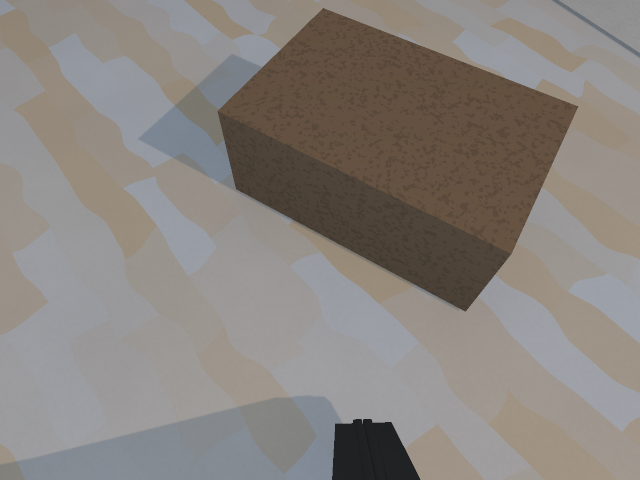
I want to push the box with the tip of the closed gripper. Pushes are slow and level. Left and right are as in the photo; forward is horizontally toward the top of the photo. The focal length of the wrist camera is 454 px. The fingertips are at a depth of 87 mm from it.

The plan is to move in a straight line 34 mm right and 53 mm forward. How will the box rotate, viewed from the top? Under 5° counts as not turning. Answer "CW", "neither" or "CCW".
CCW

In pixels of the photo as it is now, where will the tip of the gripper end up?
[485, 220]

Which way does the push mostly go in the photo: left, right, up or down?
up
